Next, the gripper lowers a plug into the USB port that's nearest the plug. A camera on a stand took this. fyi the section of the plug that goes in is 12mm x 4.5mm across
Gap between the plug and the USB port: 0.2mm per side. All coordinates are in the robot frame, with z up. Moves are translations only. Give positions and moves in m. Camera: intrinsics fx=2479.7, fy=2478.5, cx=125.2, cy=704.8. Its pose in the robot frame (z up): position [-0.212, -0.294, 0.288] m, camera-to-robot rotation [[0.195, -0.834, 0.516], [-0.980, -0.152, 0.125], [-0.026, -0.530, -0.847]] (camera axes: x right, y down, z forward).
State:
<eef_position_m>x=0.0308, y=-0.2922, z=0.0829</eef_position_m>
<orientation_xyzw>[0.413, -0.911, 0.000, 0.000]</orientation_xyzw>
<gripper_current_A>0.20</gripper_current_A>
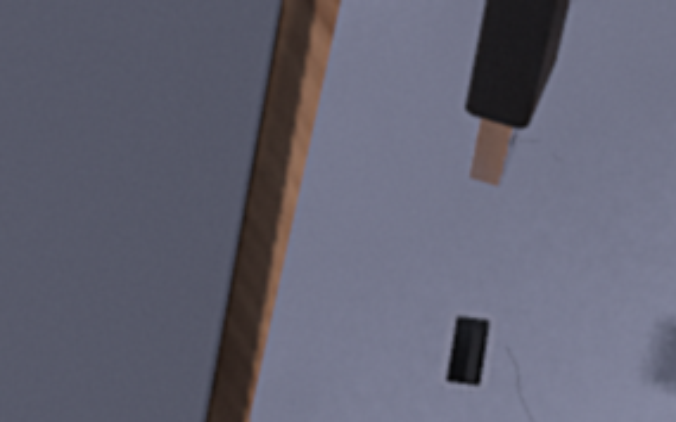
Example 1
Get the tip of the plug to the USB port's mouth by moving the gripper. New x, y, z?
x=0.0216, y=-0.2923, z=0.0531
